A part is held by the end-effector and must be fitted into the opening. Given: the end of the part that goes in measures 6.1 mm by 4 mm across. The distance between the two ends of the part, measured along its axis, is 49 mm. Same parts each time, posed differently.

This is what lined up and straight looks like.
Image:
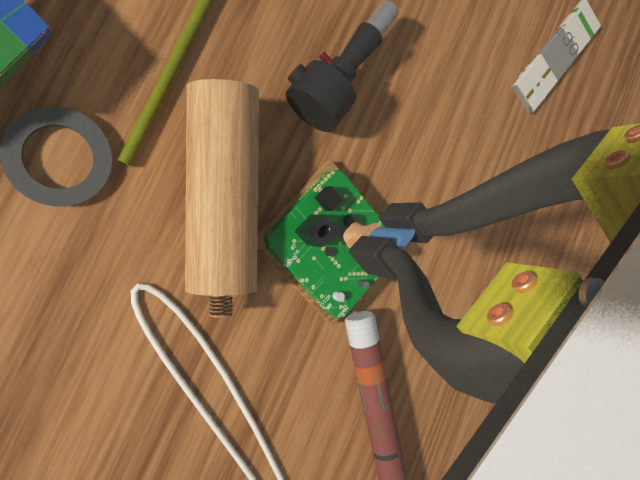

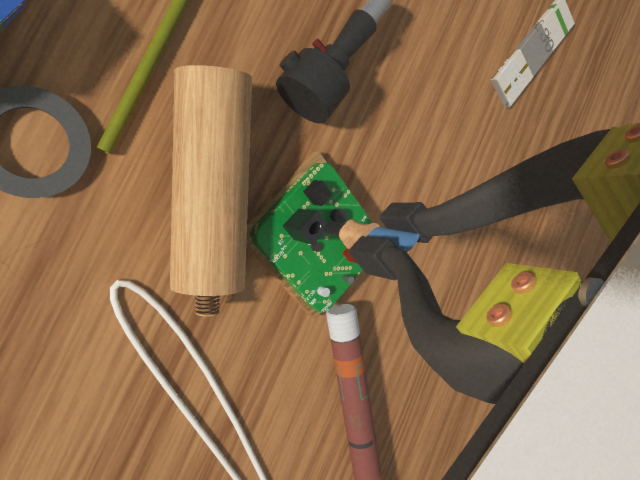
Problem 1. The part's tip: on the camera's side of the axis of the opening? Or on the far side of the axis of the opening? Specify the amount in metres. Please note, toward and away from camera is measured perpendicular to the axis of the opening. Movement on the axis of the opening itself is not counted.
0.0002 m to the far side
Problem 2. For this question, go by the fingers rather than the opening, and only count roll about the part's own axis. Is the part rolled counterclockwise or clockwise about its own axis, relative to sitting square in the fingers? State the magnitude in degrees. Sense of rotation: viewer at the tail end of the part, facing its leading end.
0°
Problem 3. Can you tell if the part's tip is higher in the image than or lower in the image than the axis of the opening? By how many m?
0.0015 m higher
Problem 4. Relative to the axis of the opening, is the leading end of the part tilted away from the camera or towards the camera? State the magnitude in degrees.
0°
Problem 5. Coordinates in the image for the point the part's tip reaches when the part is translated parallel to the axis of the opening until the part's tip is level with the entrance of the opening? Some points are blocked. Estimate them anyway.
[316, 224]

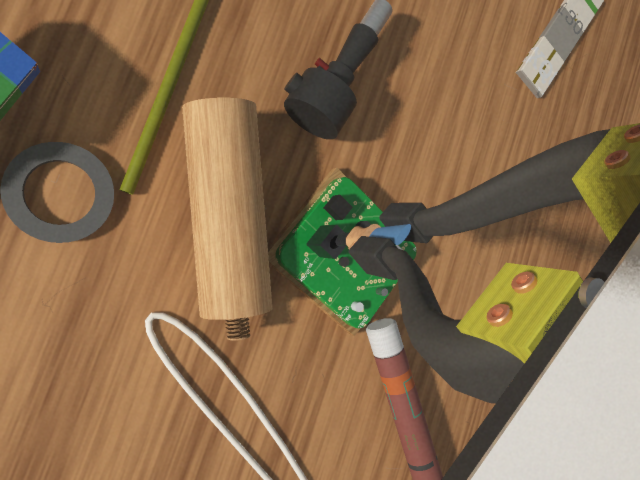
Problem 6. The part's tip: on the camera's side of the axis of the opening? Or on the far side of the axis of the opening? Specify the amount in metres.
0.0004 m to the far side
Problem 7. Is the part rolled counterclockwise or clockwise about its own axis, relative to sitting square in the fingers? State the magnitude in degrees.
5° counterclockwise
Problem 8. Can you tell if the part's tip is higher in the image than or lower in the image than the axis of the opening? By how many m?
0.0011 m higher
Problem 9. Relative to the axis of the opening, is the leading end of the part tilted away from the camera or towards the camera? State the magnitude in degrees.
2° away
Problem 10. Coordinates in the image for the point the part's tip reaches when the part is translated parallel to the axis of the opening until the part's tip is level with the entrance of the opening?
[336, 239]

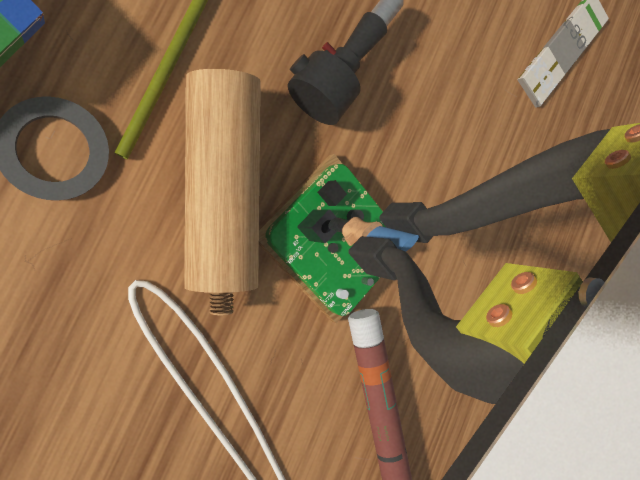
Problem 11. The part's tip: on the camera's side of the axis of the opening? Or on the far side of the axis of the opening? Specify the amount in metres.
0.0001 m to the camera's side
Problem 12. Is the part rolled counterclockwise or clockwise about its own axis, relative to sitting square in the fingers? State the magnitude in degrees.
5° clockwise
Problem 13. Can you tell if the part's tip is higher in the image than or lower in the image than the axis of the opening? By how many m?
0.0014 m higher
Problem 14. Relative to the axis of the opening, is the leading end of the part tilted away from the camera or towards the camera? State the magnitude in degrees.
3° towards
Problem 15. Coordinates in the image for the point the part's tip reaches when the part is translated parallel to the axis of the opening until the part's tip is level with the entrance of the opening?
[327, 222]

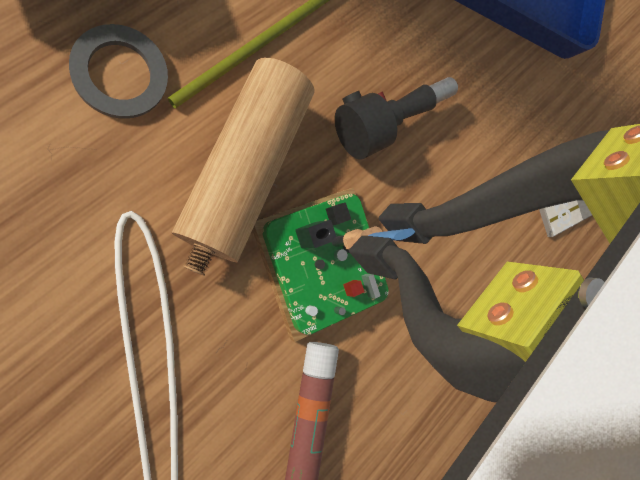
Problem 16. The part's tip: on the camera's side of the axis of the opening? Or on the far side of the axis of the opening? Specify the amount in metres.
0.0008 m to the far side
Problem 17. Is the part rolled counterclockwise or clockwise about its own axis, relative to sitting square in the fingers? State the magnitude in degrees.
26° clockwise
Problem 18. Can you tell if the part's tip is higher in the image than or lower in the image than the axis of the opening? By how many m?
0.0036 m lower
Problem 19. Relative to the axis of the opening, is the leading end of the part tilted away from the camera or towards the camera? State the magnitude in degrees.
0°
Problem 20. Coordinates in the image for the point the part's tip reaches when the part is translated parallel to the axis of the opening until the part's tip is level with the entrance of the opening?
[325, 241]

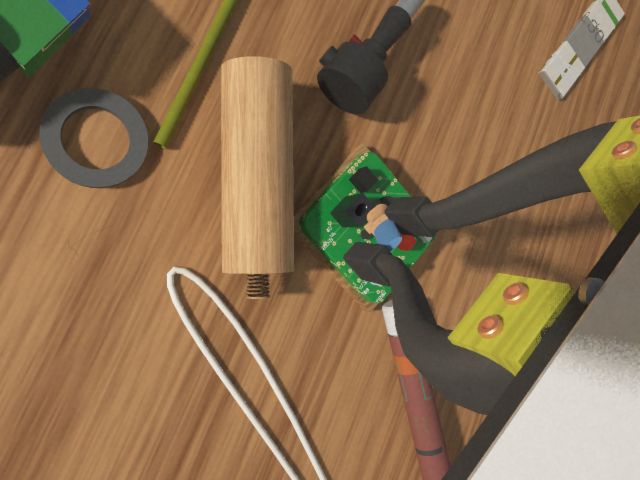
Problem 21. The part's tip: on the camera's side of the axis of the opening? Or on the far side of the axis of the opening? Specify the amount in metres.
0.0032 m to the far side
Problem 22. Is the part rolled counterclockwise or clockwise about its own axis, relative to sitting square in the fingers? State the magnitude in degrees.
0°
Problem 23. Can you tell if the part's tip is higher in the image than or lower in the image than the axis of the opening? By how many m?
0.0010 m higher
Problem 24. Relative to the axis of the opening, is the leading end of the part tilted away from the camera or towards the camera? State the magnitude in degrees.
26° away
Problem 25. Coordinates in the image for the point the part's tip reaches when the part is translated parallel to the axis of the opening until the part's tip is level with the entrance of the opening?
[367, 206]
